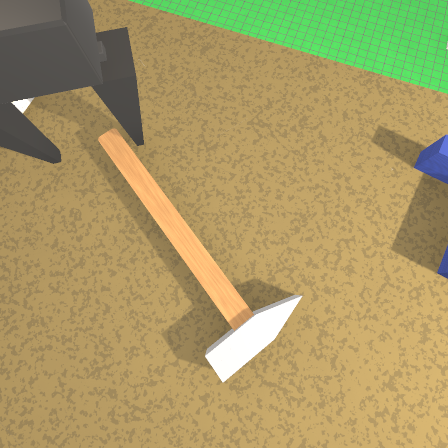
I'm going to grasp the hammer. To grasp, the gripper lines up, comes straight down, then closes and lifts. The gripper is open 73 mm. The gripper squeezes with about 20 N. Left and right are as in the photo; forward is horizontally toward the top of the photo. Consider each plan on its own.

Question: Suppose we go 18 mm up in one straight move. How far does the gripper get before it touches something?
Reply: All the way

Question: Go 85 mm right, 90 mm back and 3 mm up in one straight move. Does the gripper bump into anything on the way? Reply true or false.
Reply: false

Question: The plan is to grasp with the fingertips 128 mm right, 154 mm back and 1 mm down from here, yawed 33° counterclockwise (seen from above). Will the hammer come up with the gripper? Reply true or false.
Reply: true

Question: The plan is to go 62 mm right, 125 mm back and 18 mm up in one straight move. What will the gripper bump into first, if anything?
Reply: The hammer

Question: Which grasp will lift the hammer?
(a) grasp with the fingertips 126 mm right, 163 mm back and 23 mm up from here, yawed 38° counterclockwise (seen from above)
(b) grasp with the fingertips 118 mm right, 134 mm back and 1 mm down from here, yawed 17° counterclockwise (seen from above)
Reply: (b)

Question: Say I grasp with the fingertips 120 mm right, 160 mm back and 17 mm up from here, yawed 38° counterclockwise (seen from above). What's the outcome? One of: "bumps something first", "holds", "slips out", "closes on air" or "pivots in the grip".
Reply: closes on air

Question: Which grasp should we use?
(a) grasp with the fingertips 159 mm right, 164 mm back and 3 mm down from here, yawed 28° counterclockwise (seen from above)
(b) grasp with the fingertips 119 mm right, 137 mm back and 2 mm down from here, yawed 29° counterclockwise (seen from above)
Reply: (b)

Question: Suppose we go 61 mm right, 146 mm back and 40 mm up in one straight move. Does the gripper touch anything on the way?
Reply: Yes

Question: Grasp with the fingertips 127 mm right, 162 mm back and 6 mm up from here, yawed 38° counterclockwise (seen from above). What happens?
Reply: It's held firmly, and lifts cleanly.

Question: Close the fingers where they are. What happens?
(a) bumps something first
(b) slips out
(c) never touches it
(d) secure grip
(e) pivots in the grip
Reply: e

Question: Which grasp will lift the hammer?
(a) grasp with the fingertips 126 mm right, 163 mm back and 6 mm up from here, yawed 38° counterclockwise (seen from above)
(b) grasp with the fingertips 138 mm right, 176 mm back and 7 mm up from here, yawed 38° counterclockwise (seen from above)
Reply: (a)

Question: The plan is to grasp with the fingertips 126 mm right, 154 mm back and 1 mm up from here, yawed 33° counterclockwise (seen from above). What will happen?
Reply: It's held firmly, and lifts cleanly.
